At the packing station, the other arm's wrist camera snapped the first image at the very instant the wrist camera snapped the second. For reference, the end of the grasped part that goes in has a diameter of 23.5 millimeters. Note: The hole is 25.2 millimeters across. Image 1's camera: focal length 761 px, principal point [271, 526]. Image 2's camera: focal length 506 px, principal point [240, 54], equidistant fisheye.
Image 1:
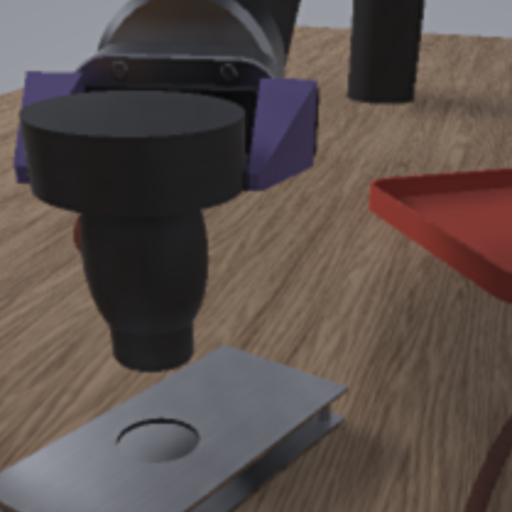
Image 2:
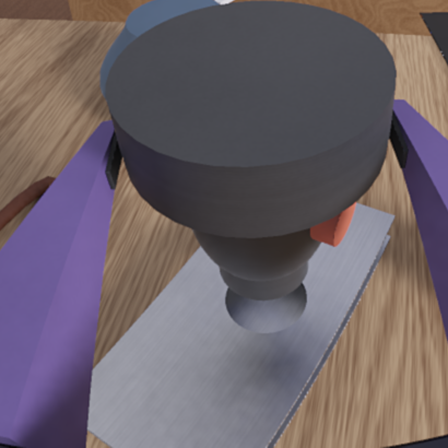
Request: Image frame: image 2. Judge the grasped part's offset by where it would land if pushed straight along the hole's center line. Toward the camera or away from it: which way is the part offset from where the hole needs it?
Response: Toward
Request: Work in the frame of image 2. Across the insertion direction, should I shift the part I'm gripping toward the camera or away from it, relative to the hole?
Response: I should shift it away from the camera.
